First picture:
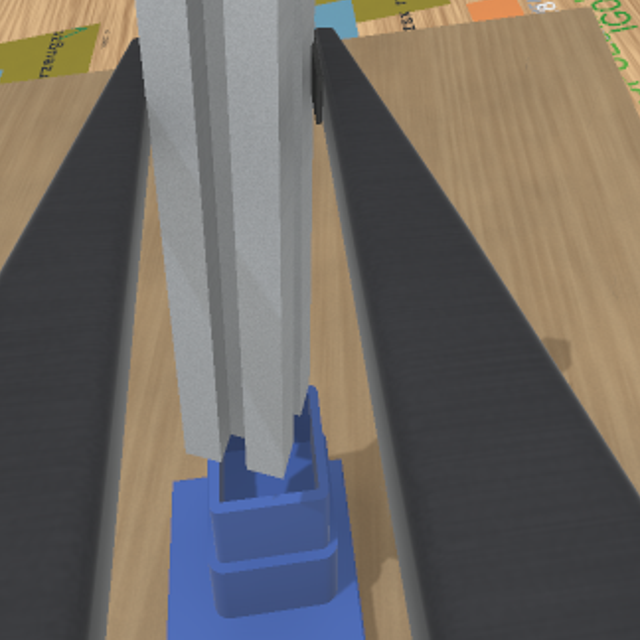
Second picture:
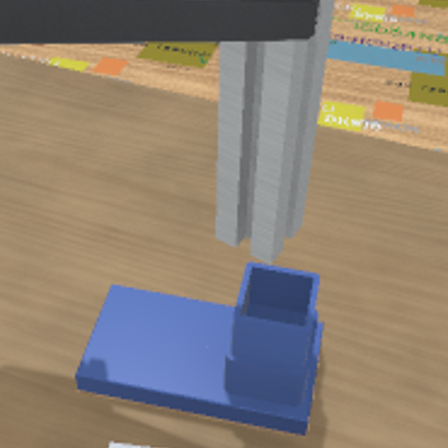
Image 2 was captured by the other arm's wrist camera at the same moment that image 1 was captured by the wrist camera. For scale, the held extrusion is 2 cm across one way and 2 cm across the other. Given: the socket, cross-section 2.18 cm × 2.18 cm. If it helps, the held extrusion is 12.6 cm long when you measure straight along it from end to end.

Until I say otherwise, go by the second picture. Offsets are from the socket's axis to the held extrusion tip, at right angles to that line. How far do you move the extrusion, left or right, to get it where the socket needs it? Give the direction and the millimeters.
8.4 mm right
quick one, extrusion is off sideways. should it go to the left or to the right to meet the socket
to the right
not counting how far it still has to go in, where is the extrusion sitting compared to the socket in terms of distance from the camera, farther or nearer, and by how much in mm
farther, 3.6 mm
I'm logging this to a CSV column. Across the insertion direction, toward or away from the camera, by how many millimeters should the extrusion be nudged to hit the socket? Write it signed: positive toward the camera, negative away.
3.6
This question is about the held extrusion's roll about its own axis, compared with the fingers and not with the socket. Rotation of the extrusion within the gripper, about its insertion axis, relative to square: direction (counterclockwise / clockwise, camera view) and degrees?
clockwise, 21°
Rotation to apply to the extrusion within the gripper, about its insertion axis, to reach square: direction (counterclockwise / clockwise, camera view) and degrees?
counterclockwise, 21°
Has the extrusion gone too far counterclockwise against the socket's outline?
No
